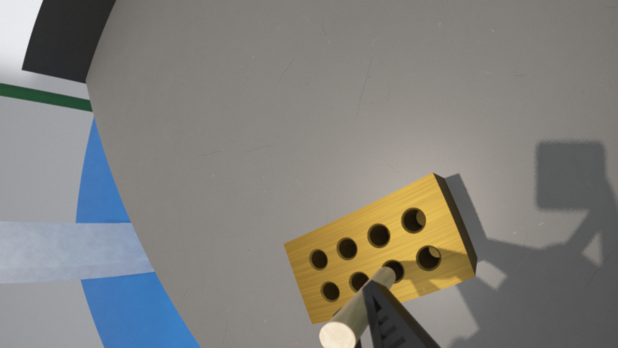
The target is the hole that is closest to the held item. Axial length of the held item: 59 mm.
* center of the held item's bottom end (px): (385, 276)
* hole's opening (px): (392, 271)
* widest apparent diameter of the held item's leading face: 21 px
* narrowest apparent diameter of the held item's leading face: 20 px
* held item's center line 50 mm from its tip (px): (349, 324)
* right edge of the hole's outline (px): (402, 272)
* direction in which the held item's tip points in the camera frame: [0.43, 0.08, 0.90]
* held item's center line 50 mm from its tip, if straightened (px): (322, 319)
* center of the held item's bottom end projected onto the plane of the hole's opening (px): (393, 270)
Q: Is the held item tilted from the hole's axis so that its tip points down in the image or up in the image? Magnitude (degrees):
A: 0°
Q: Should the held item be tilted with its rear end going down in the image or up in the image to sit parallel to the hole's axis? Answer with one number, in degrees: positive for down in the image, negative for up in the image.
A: 0
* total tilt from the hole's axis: 9°
